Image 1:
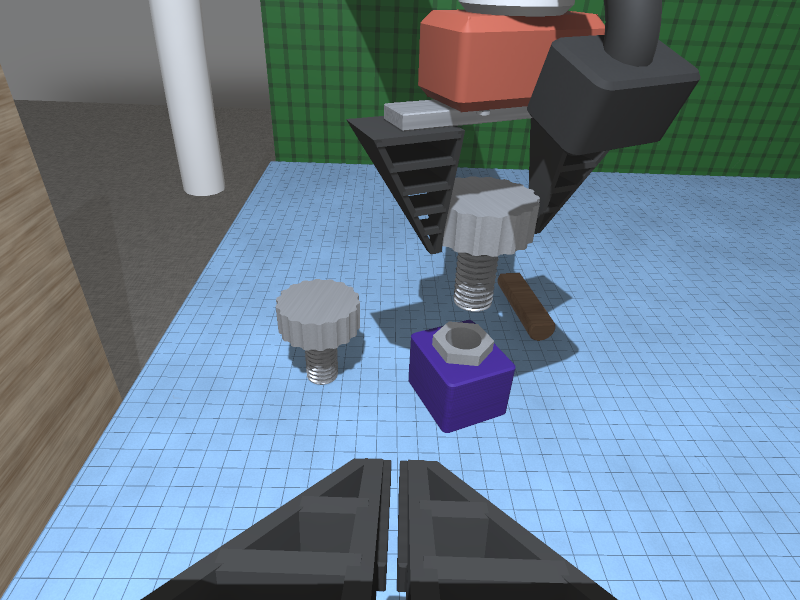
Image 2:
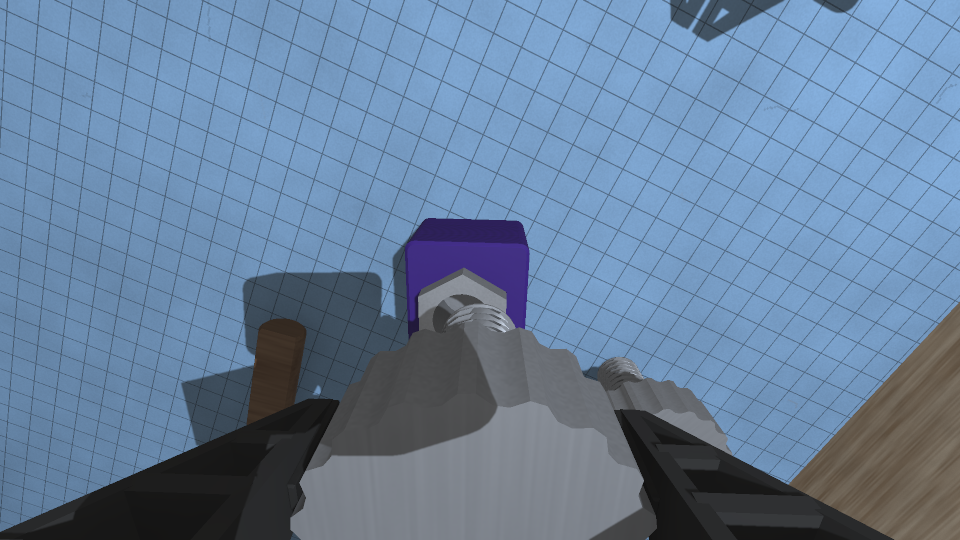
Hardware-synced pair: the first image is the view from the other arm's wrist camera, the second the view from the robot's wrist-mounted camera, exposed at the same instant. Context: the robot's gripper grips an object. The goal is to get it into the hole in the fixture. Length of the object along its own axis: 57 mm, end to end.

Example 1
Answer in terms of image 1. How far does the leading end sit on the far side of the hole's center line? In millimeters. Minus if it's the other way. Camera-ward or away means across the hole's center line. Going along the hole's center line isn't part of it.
-15.2
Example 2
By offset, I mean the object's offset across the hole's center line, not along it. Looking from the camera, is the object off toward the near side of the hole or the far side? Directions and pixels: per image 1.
Near side
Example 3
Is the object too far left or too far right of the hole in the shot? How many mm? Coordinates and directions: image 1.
Right, 2.1 mm
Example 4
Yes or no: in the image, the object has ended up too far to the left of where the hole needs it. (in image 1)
No
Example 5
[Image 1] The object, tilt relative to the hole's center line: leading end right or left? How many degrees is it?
1° right
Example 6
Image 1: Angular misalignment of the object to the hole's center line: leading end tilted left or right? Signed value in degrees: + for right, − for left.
1
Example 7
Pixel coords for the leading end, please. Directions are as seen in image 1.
[472, 301]
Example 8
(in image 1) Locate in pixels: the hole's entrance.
[463, 338]
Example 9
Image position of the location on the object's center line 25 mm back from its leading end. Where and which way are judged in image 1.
[477, 258]
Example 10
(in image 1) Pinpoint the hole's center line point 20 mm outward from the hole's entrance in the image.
[467, 309]
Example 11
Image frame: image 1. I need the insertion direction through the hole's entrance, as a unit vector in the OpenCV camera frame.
[-0.04, 0.84, 0.55]
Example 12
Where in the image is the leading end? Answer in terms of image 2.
[479, 336]
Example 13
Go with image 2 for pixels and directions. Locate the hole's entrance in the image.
[462, 321]
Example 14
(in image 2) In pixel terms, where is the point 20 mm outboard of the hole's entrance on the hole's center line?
[457, 351]
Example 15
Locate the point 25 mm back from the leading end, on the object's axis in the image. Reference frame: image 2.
[477, 396]
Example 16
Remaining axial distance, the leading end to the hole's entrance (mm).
35.2 mm
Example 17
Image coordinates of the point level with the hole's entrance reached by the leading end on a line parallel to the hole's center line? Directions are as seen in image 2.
[483, 285]
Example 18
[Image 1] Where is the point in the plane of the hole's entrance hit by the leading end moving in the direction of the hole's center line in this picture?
[464, 355]
